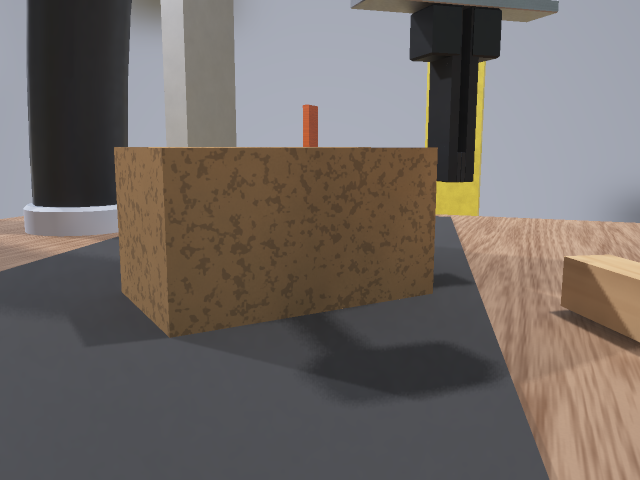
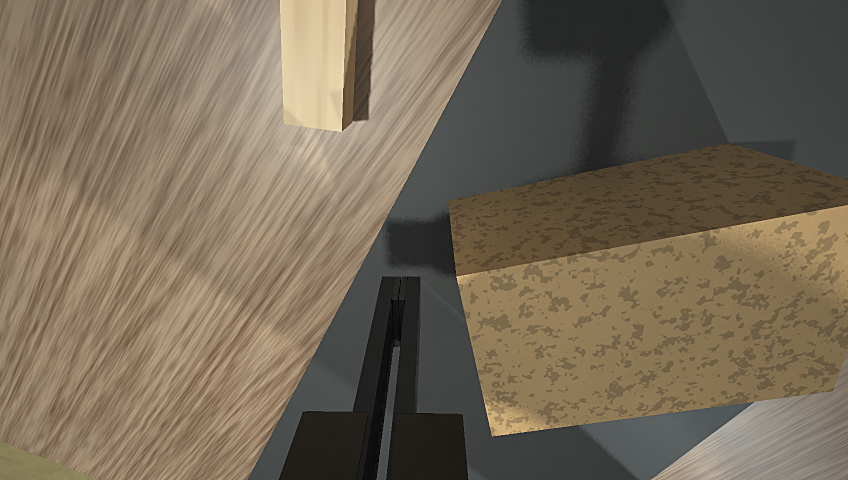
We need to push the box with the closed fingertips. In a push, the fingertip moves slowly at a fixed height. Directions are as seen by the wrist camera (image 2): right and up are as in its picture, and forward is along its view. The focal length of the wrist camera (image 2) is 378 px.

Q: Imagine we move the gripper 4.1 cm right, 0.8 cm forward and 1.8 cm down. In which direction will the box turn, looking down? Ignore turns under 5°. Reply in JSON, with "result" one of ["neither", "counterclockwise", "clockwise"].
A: {"result": "counterclockwise"}

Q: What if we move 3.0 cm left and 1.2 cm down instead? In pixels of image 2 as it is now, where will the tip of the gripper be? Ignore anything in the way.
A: (323, 332)

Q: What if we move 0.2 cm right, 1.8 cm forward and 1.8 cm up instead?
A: (408, 251)

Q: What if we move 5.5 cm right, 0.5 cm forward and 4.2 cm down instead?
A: (543, 404)
